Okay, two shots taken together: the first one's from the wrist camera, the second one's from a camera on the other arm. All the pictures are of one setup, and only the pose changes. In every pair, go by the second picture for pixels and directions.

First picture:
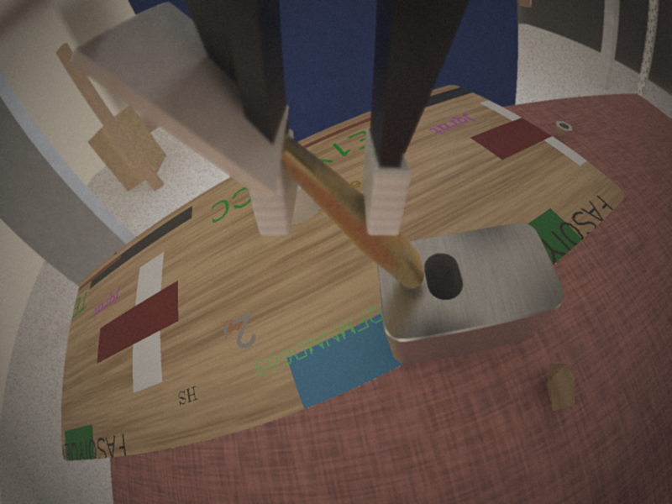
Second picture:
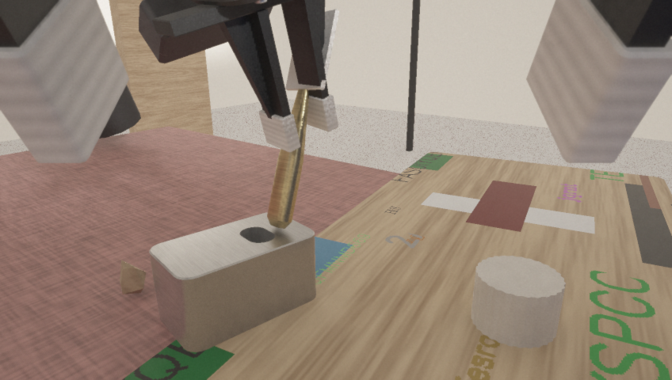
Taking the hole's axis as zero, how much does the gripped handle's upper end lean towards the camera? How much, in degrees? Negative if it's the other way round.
-15

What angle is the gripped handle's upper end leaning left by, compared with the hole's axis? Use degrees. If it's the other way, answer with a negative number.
-14
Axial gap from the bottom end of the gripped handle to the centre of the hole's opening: 2 mm

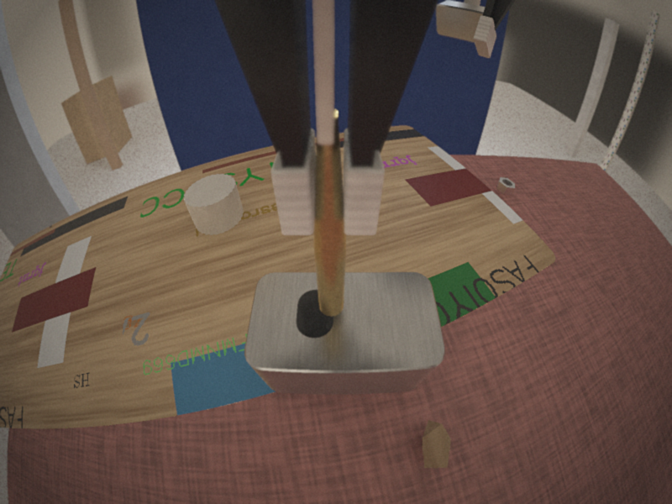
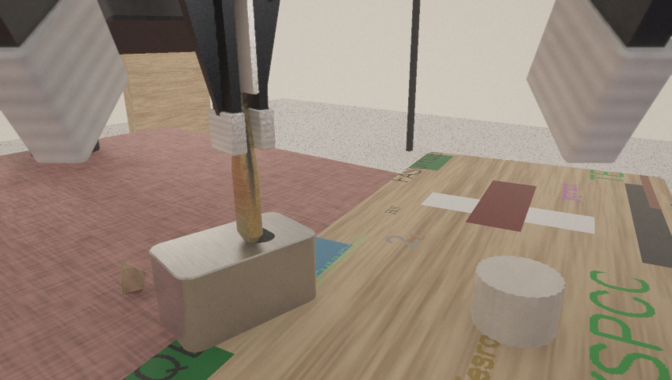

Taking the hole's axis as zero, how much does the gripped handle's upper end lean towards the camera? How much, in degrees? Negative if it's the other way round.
0

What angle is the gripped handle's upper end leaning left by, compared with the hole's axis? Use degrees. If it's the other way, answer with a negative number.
0
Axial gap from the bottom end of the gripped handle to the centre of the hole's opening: 1 mm
